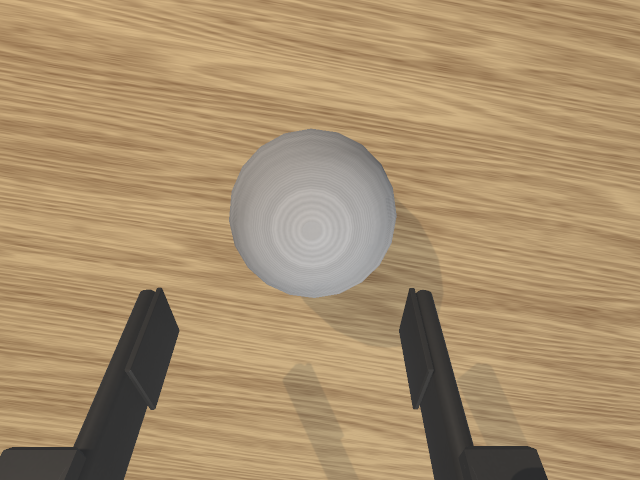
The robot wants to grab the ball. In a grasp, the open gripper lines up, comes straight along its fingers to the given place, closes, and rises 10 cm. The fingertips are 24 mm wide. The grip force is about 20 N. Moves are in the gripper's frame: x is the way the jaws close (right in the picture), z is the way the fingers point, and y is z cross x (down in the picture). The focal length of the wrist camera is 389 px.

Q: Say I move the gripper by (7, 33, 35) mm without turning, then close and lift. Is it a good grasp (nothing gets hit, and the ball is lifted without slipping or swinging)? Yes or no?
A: No
